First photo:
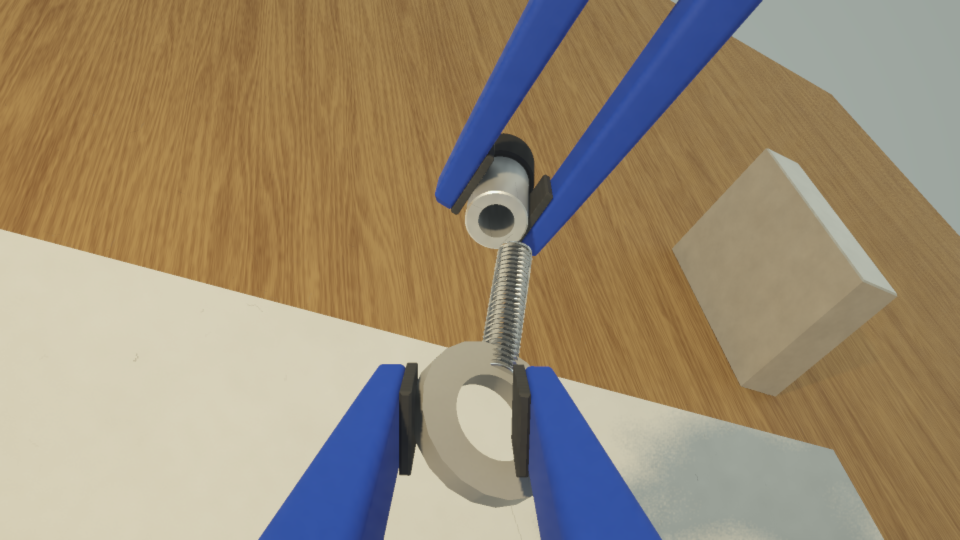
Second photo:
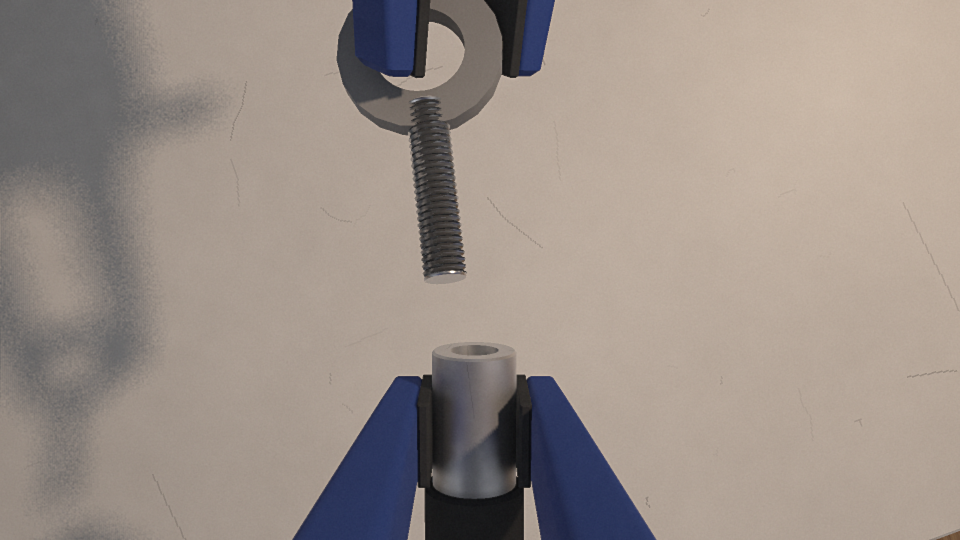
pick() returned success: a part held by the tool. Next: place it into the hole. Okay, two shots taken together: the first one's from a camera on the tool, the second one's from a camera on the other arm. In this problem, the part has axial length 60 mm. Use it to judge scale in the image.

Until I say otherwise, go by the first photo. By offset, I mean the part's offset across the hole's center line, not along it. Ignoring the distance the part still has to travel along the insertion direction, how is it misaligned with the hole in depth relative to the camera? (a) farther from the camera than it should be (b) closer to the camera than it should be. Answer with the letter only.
a
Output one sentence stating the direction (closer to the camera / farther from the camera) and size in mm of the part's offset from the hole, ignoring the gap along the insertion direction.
The part is 1.5 mm farther from the camera.
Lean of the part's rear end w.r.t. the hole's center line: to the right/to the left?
Left
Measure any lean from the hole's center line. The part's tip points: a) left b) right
b
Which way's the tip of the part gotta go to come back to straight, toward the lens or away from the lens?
Away
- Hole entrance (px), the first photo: (496, 221)
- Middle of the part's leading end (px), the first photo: (515, 252)
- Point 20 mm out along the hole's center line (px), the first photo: (492, 258)
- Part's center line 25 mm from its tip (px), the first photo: (501, 340)
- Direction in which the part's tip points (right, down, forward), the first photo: [0.15, -0.74, 0.66]
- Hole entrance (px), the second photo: (474, 350)
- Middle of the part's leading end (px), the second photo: (445, 279)
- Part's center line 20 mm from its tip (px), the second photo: (433, 173)
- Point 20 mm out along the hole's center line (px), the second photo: (474, 238)
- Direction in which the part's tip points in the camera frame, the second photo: [0.12, 0.96, -0.24]
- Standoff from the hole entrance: 13.0 mm
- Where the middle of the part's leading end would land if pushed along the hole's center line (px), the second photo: (445, 351)
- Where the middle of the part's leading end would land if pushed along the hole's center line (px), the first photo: (516, 228)
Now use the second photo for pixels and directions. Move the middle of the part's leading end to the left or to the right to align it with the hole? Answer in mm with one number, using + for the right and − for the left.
5.1
